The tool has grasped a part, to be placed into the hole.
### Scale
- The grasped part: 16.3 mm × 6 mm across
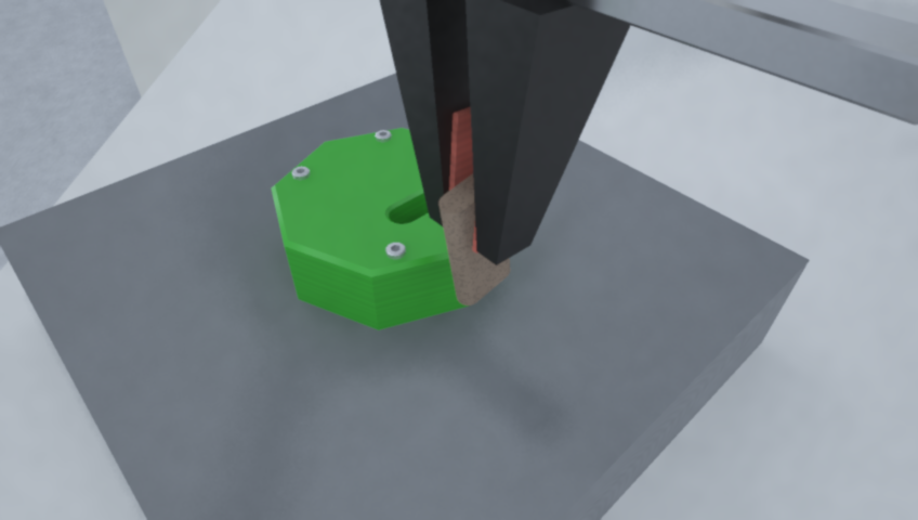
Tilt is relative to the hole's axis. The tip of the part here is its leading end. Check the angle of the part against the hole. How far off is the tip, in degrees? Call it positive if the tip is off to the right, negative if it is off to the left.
+6.6°
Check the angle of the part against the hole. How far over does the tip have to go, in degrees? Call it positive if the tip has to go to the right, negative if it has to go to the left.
-6.6°
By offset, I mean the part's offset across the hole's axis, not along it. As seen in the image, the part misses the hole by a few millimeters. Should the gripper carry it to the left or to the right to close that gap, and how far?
To the left, 18 mm
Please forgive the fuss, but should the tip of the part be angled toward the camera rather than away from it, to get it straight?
Yes
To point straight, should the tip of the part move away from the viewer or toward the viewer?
toward
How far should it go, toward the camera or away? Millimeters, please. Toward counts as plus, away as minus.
-33 mm
